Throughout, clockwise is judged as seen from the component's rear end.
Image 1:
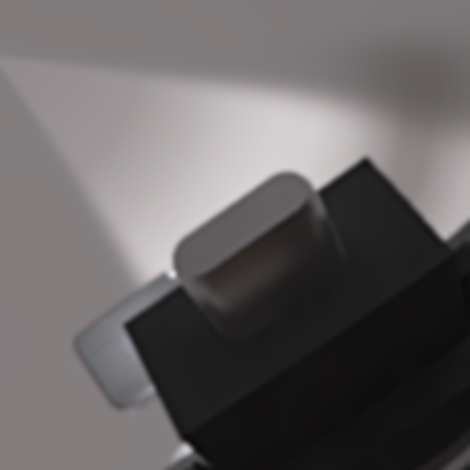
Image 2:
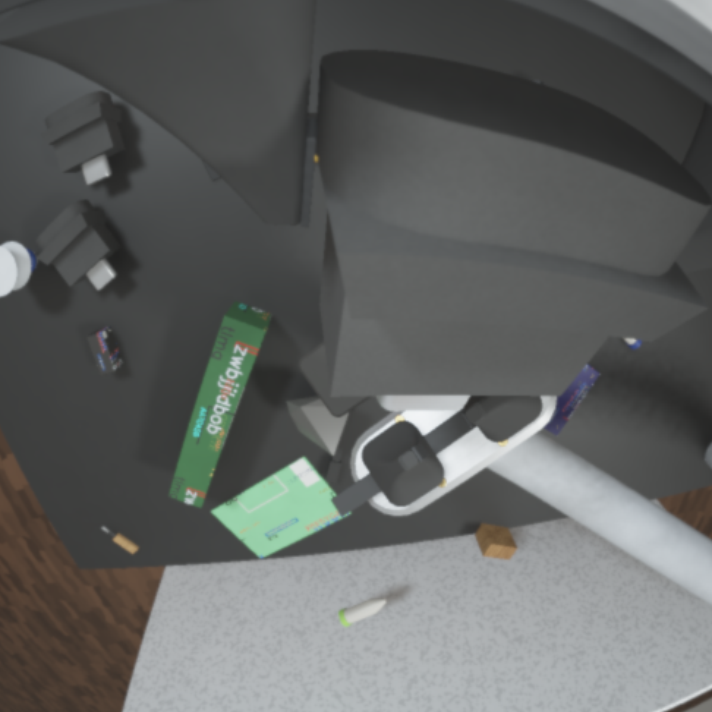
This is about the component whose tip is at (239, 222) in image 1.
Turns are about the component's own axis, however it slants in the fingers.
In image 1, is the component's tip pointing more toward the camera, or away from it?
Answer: toward
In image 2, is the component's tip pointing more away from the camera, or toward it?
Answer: away
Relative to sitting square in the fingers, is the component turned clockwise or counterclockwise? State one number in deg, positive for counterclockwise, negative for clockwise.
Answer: +5.5
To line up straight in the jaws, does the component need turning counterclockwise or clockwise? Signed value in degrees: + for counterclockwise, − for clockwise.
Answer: -5.5
